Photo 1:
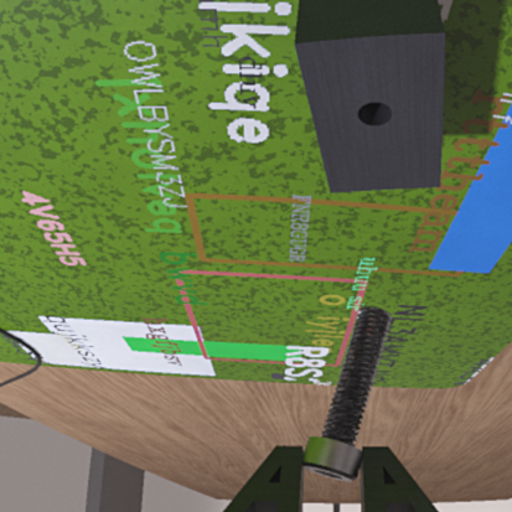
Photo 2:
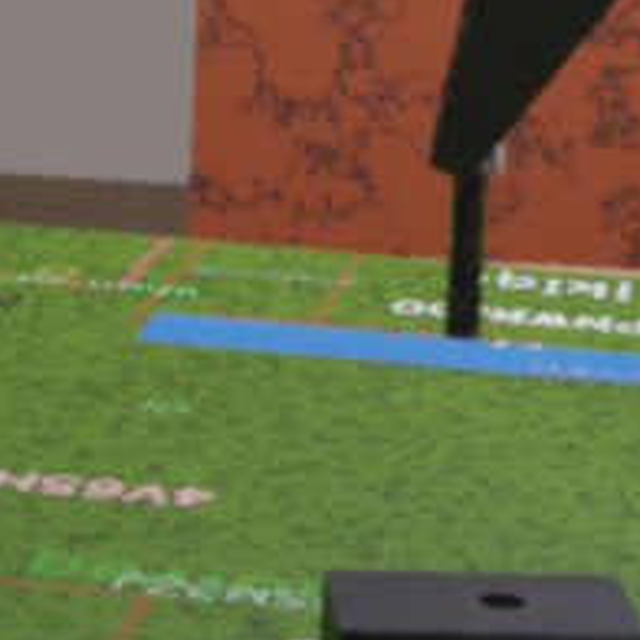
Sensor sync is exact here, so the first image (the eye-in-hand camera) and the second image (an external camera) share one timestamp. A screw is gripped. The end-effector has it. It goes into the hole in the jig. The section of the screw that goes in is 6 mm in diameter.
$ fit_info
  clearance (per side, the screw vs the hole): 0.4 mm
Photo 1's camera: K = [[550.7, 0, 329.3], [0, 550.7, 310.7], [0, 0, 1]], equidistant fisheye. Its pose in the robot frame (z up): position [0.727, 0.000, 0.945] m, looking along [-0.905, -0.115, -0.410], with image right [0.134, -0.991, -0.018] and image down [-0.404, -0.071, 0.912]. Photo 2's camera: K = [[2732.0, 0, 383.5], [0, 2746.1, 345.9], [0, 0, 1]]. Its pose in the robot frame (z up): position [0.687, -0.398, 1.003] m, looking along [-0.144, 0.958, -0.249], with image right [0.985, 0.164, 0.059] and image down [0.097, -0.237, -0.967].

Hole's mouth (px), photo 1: (375, 114)
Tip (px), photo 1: (375, 312)
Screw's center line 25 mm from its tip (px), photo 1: (334, 450)
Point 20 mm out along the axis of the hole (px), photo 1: (378, 194)
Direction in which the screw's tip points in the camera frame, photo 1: [0.29, -0.88, 0.38]
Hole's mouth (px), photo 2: (502, 600)
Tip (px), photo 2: (460, 340)
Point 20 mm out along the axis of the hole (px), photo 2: (511, 470)
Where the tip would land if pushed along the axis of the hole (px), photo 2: (443, 596)
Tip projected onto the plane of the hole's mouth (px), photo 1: (371, 143)
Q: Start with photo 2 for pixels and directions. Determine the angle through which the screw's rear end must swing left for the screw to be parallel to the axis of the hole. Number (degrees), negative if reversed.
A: -1
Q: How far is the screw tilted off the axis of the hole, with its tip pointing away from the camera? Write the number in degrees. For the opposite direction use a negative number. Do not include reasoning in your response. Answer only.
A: -16
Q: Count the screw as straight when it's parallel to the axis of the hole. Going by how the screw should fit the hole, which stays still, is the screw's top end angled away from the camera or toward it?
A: The top end is angled 16 degrees away from the camera.
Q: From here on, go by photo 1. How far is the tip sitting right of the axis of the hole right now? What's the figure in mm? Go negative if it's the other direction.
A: -1.0
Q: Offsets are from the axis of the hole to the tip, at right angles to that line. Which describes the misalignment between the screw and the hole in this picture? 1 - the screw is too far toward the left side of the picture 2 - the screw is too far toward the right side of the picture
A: 1
